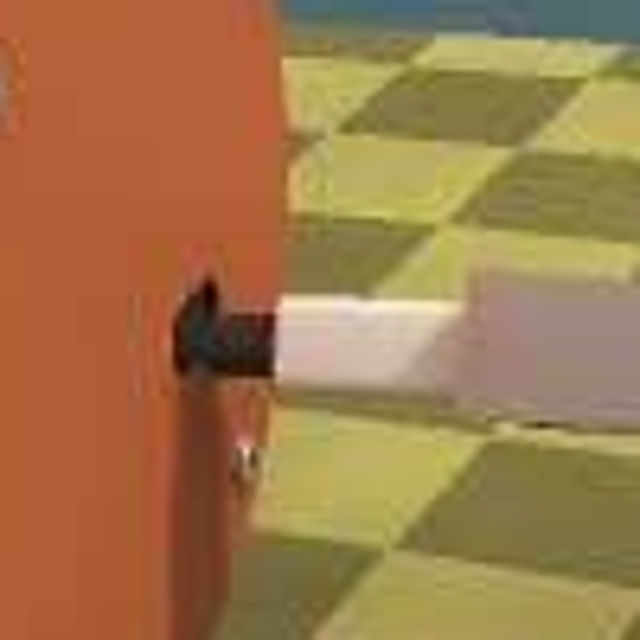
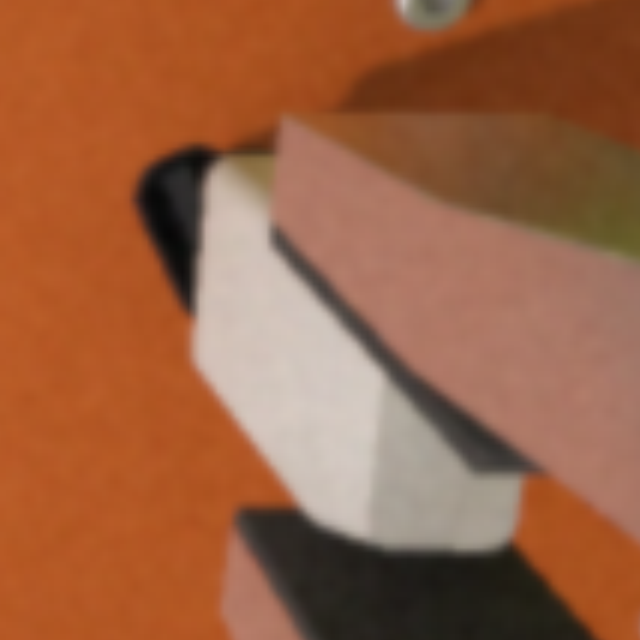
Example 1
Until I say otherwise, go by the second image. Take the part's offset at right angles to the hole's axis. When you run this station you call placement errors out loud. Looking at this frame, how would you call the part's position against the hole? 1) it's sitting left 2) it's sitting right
2

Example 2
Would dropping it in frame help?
Yes

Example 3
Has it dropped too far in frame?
No

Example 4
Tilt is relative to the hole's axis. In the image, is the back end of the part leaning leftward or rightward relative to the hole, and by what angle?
Leftward, 2°

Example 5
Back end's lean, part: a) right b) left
b

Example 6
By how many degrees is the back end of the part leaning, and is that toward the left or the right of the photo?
2°, toward the left.

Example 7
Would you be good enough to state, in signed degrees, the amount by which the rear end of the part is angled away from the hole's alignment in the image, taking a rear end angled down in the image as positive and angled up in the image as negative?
-5°

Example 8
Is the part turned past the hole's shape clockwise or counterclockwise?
clockwise

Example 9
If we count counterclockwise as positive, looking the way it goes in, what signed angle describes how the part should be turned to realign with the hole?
28°
